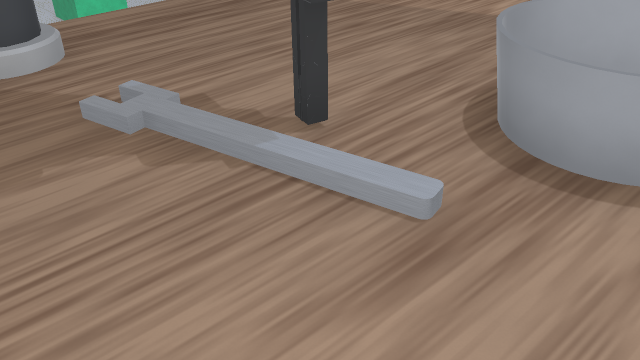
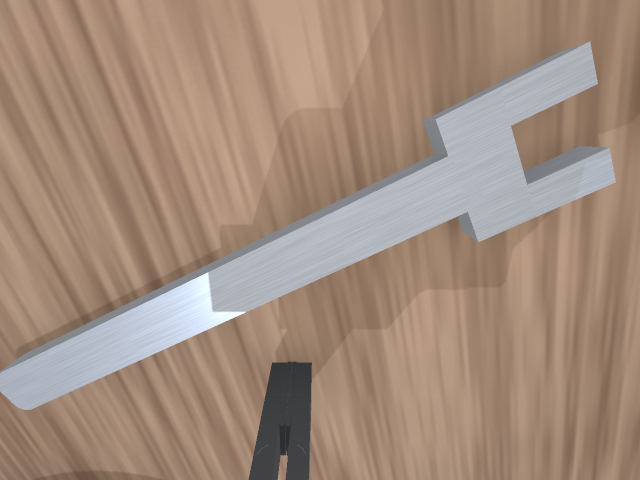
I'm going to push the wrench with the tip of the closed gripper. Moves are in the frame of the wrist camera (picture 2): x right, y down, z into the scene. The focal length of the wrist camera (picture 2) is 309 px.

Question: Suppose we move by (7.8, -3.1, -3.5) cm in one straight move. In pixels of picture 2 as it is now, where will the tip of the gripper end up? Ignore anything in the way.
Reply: (531, 322)

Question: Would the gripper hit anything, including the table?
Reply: No

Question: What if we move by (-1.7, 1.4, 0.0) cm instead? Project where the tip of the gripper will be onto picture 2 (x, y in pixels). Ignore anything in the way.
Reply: (252, 407)
